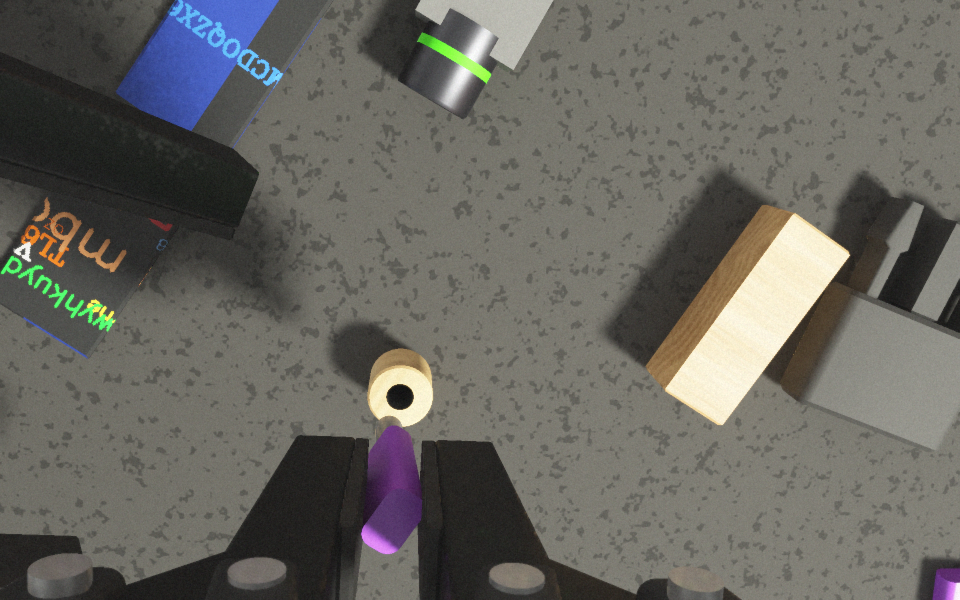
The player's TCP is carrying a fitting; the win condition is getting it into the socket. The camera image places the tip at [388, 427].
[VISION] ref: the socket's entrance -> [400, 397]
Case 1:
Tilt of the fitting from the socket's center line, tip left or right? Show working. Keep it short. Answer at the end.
Tip at [388, 427]
30 mm back along its center line: [393, 515]
If it were straight, that would be at [382, 521]
The difference has a component of 10.9 px right
At about 8.23 px/mm, that's 10.9 / 8.23 = 1.3 mm
Its rear end leans asin(1.3 / 30) = 2° that way, so its tip points left
=> Left
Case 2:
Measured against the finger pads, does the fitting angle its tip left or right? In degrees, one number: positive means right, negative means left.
-3
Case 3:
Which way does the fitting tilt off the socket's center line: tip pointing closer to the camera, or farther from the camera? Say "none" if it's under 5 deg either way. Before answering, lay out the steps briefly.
Tip at [388, 427]
30 mm back along its center line: [393, 515]
If it were straight, that would be at [382, 521]
The difference has a component of 5.7 px closer to the camera
At about 7.5 px/mm, that's 5.7 / 7.5 = 0.8 mm
Its rear end leans asin(0.8 / 30) = 2° that way, so its tip points farther from the camera
=> none
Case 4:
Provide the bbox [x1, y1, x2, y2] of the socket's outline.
[386, 383, 414, 410]
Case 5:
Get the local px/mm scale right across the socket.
5.8
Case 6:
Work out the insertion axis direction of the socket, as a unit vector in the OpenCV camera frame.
[-0.08, -0.22, 0.97]
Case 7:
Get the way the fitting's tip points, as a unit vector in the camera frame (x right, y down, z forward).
[-0.12, -0.20, 0.97]
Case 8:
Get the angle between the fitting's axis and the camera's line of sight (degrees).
21
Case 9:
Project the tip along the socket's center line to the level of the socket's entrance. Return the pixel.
[391, 397]
